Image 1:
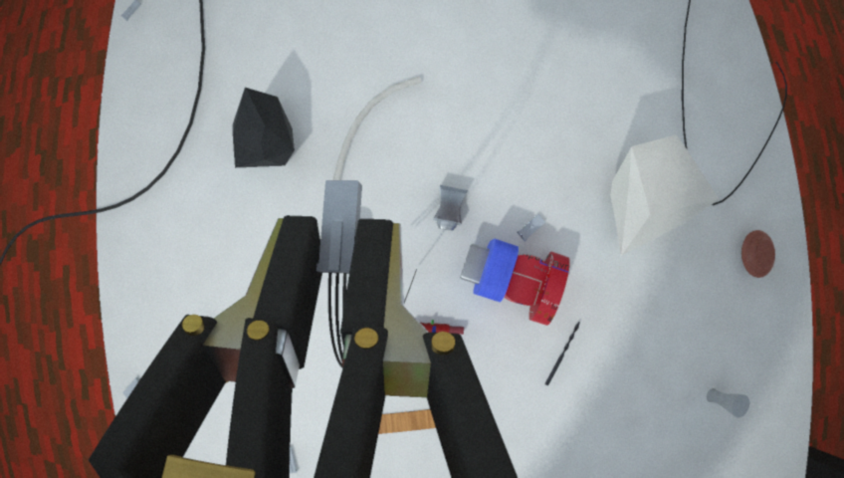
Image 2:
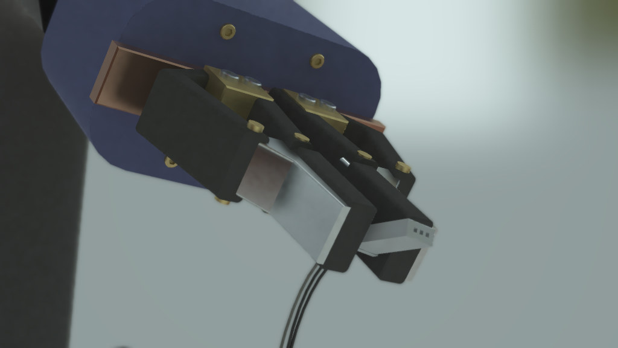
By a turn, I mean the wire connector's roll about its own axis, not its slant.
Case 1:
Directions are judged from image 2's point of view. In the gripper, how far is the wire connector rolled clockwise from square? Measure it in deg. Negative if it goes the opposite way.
7

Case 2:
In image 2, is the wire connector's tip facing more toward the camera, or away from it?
toward

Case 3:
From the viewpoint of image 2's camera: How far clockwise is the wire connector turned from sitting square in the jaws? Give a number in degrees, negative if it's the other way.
7
